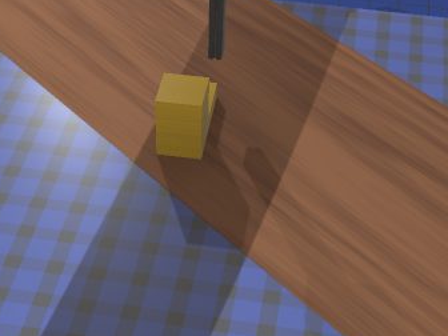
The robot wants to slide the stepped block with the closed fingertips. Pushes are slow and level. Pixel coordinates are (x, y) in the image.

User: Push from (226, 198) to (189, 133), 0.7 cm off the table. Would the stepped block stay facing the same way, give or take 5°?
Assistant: Yes
